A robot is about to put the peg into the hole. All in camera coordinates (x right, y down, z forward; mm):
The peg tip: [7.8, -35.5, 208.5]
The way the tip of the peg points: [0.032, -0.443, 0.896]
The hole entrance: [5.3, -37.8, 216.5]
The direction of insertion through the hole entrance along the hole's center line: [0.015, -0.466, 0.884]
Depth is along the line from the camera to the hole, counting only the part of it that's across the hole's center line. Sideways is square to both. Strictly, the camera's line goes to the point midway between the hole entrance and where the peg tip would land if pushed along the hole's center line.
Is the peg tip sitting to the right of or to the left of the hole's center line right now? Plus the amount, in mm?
3 mm right
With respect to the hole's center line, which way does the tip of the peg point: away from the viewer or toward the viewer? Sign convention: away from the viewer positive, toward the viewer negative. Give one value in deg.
2
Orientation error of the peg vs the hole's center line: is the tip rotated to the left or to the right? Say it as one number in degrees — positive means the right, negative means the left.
1
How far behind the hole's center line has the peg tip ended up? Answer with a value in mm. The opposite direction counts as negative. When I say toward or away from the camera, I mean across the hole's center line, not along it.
-2
